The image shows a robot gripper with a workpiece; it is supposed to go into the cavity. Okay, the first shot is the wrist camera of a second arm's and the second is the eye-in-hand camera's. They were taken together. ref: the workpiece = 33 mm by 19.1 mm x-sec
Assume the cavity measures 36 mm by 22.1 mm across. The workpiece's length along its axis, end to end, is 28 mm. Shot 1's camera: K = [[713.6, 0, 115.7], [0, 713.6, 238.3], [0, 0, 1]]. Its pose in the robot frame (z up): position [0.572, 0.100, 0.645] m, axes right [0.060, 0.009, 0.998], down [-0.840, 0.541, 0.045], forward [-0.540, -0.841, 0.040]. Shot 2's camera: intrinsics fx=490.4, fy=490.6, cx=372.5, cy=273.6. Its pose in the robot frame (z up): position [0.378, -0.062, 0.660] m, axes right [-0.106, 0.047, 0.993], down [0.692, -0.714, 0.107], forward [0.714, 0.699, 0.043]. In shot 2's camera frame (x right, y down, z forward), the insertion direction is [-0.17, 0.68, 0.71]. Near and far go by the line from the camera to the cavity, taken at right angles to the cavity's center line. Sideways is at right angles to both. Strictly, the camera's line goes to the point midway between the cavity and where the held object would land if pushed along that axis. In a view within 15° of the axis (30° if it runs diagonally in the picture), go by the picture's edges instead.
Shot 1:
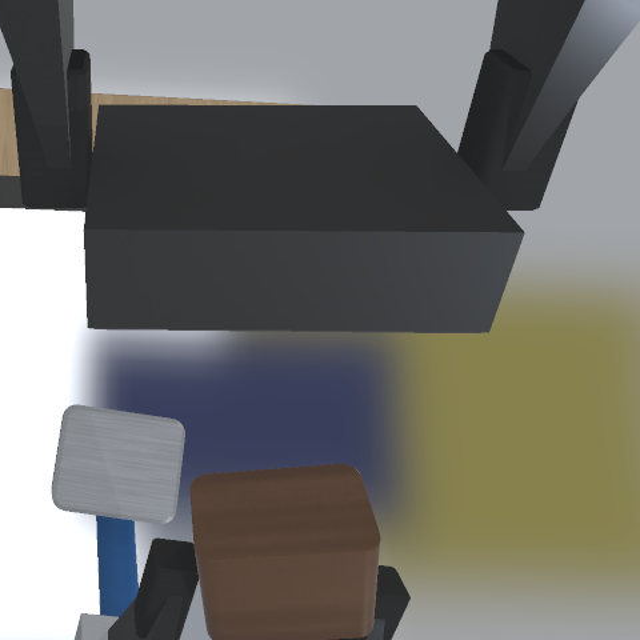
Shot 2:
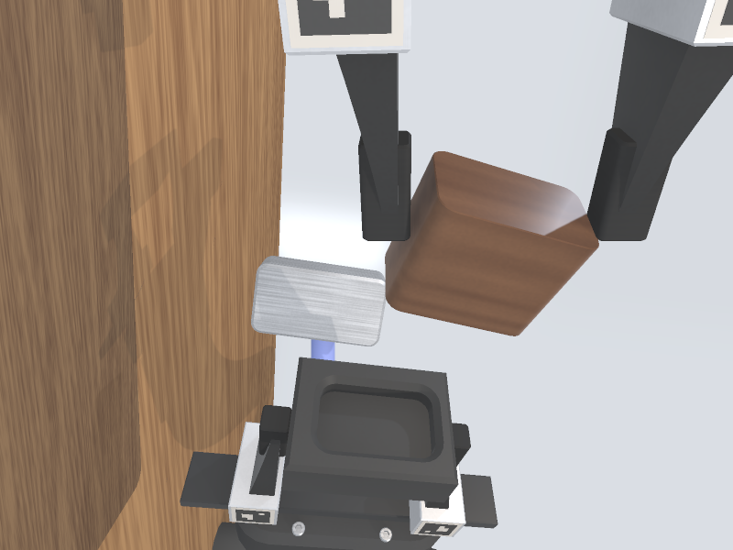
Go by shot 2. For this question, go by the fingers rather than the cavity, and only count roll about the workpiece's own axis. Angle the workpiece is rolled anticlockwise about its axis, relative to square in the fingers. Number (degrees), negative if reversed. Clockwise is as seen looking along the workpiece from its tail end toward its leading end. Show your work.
Across its leading end, its midline runs from (384, 275) to (516, 306)
Square in the fingers, that would run from (384, 274) to (516, 308)
So it's rolled about 2° anticlockwise
Answer: +2
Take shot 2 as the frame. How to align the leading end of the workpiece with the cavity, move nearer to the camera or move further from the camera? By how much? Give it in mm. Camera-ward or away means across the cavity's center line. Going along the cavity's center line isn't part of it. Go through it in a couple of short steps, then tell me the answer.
Shot 2: leading end at (452, 291), cavity at (378, 416)
Shot 1: leading end at (280, 509), cavity at (271, 253)
Let g be the gap along the axis, d the offset away from shot 2's camera, and s the offset to the right in shot 2
s ≈ 5.6 mm
In shot 2 it looks 31.9 mm out along the axis: 0.49 g + 0.87 d - 0.03 s = 31.9
In shot 1 it looks 47.3 mm out along the axis: 0.84 g + 0.46 d - 0.3 s = 47.3
Solving: g = 55.1 mm, d = 5.8 mm
Answer: Nearer, 5.8 mm
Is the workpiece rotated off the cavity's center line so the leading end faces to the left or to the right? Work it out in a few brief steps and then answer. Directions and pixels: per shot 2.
Leading end at (452, 291)
20 mm back along its center line: (494, 229)
If it were straight, that would be at (481, 226)
The difference has a component of 13.4 px to the right
At about 5.04 px/mm, that's 13.4 / 5.04 = 2.7 mm
Its tail end leans asin(2.7 / 20) = 8° that way, so its leading end points to the left
Answer: Left
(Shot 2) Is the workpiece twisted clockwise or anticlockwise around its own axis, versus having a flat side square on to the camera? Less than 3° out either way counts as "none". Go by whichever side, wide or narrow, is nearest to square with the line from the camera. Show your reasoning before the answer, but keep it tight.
Across its leading end, its midline runs from (384, 275) to (516, 306)
Square to the camera, that would run from (393, 252) to (514, 332)
So it's rolled about 29° anticlockwise
Answer: Anticlockwise
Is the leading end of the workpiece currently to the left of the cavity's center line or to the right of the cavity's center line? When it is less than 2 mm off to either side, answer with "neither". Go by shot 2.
Right
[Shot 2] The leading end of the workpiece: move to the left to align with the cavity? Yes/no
Yes
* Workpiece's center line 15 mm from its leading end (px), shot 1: (282, 557)
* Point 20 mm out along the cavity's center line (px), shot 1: (258, 354)
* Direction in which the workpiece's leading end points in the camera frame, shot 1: [-0.15, -0.83, -0.54]
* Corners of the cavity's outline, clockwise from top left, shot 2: (322, 378), (433, 390), (438, 457), (315, 446)
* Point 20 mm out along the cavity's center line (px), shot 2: (391, 381)
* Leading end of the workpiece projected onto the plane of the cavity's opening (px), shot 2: (401, 409)
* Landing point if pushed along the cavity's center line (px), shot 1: (324, 265)
